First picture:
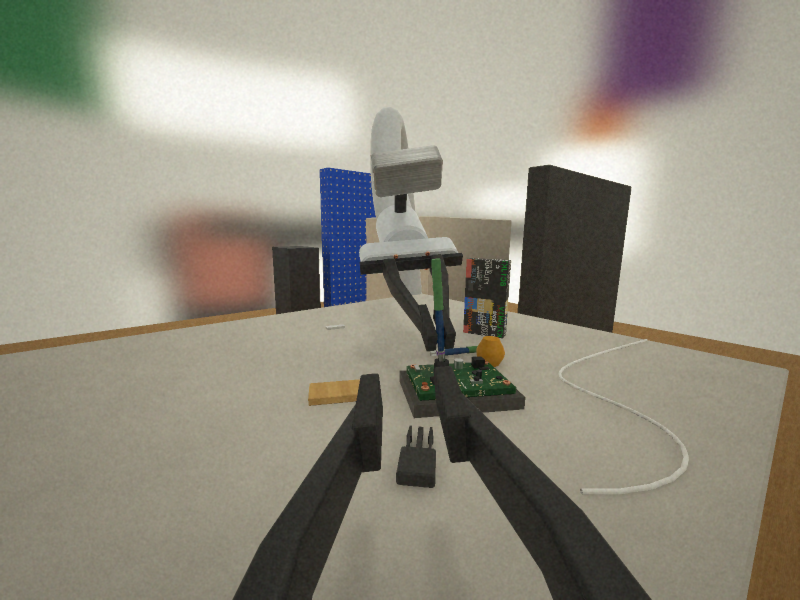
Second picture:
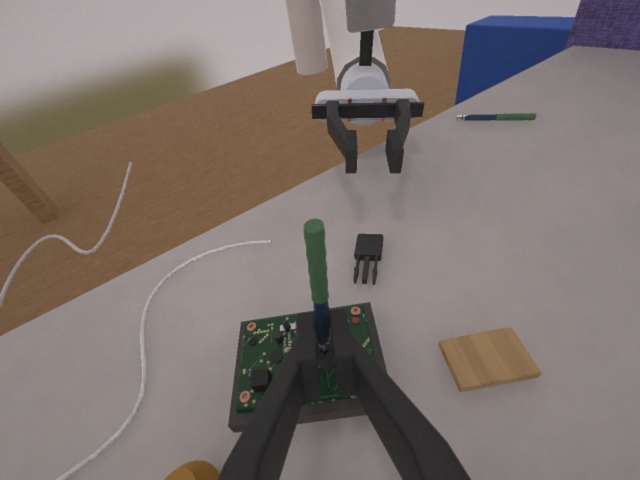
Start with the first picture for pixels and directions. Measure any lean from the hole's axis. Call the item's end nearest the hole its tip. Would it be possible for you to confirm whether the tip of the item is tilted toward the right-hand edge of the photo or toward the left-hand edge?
It is tilted toward the right-hand edge.
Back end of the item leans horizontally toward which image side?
Left
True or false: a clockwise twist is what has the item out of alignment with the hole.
True
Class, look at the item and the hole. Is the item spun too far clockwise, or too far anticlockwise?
clockwise
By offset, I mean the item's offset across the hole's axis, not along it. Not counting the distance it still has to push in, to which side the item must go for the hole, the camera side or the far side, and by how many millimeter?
To the far side, 1 mm.
